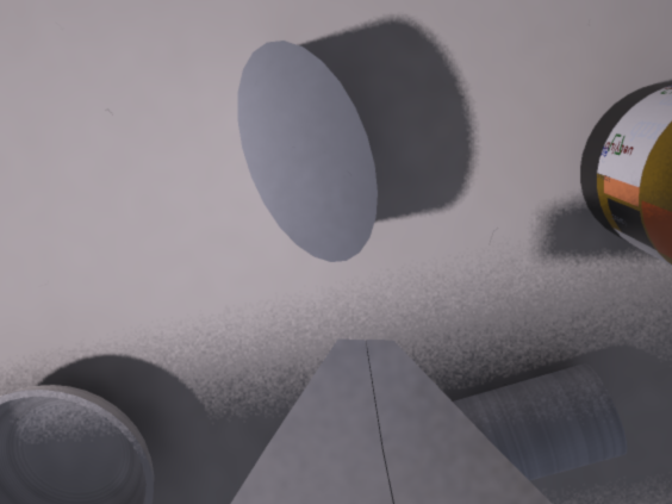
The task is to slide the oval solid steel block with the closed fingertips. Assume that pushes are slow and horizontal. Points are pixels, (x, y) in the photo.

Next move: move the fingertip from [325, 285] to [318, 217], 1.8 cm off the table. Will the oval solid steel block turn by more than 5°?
No.
